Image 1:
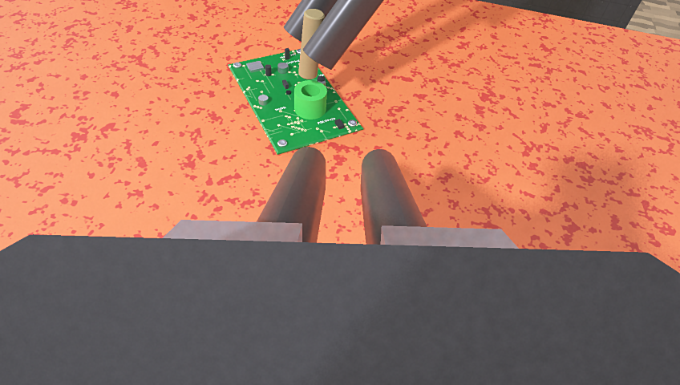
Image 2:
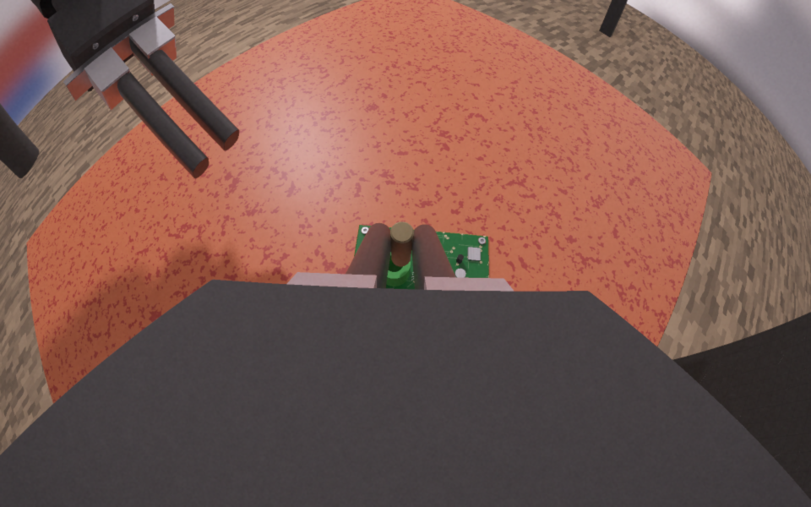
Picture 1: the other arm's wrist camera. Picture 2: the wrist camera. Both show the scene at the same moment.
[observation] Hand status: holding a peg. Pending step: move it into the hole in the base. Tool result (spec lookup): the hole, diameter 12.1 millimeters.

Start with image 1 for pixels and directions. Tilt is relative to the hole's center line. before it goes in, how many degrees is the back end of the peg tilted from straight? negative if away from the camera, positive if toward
-3°
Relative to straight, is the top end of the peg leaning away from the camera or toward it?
It leans 3 degrees away from the camera.
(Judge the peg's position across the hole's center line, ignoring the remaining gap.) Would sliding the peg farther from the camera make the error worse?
Yes
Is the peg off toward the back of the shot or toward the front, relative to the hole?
Toward the back
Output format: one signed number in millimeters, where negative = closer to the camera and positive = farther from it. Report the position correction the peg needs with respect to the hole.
-3.8
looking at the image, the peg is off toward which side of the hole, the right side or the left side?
the left side
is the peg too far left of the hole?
yes
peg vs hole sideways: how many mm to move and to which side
2.0 mm, right
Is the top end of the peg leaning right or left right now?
Right
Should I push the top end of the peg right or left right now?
Left
